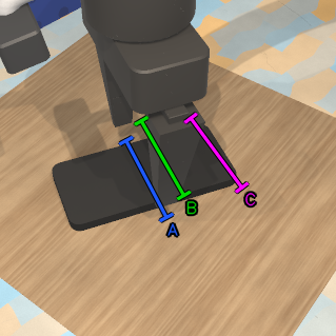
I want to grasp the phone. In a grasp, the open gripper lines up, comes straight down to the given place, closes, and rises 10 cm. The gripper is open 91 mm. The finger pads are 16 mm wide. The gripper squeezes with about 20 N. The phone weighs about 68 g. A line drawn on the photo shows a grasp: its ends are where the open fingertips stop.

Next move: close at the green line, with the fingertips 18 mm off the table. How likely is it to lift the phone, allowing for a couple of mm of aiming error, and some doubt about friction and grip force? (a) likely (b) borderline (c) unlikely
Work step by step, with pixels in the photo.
Open fingertips: (141, 120) and (183, 195)
Way in: clear.
Between the pads: nothing. They close 9 mm short of it.
Answer: c
